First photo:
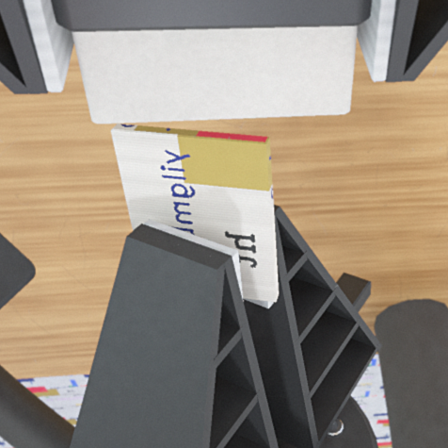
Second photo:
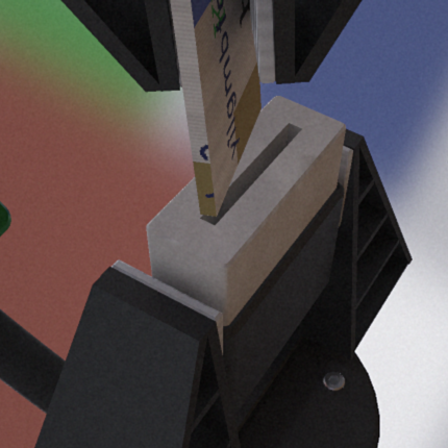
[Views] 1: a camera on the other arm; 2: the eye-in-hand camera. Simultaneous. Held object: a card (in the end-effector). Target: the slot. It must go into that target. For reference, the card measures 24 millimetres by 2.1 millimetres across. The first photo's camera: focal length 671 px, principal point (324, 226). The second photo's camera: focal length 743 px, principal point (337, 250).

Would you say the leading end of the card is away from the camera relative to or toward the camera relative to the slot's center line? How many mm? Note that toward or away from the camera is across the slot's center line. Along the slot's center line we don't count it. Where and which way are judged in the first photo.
toward, 0.1 mm
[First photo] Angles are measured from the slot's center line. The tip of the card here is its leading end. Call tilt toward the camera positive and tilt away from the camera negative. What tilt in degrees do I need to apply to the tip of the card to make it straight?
+7°
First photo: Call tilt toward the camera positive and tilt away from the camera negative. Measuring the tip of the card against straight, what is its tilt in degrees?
-7°
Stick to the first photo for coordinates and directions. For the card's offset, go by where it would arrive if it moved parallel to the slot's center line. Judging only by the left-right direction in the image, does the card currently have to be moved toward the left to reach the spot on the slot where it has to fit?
No
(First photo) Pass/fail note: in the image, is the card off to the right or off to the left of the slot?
Off to the left
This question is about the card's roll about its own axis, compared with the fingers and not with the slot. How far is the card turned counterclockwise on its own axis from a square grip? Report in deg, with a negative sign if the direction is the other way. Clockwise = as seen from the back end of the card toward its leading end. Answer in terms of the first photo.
-18
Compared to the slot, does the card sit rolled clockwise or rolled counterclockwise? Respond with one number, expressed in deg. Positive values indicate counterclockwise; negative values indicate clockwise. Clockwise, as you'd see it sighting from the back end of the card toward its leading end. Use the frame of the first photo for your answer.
18
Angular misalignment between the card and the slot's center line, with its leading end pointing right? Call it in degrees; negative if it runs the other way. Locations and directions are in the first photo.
-2
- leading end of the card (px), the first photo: (189, 132)
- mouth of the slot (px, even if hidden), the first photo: (222, 93)
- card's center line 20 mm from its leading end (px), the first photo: (204, 238)
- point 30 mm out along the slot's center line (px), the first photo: (232, 241)
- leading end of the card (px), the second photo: (233, 158)
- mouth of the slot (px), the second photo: (254, 170)
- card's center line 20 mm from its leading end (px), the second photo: (221, 21)
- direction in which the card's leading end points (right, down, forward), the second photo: [-0.03, 0.71, 0.70]
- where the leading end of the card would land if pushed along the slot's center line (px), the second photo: (233, 191)
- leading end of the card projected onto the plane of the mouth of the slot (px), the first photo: (185, 96)
